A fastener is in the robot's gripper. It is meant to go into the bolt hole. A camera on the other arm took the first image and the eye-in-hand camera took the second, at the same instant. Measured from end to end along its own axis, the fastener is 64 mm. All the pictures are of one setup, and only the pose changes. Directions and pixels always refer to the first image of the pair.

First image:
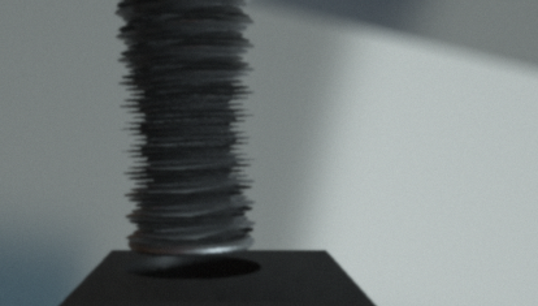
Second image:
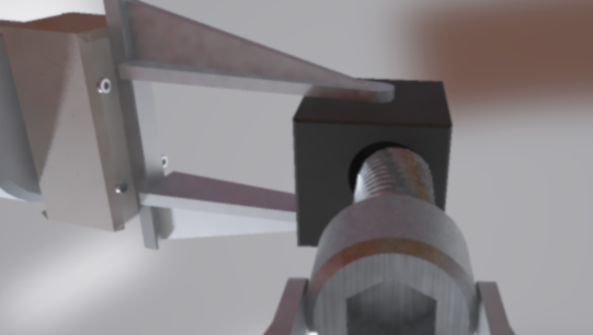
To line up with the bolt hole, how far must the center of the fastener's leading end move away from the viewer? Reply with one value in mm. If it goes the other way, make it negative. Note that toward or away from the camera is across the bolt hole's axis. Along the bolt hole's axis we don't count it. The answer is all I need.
-2.3

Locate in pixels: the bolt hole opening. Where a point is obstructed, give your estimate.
[192, 266]

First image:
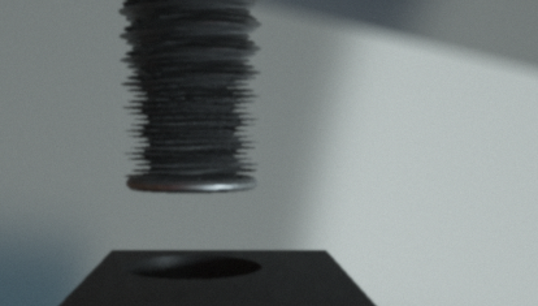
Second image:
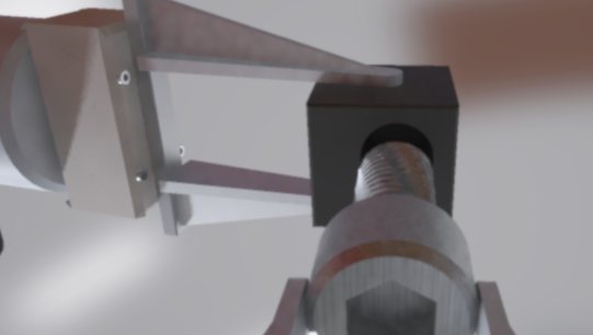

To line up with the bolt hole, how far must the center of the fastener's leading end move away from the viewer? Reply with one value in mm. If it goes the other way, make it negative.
0.3

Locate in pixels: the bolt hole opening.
[192, 266]
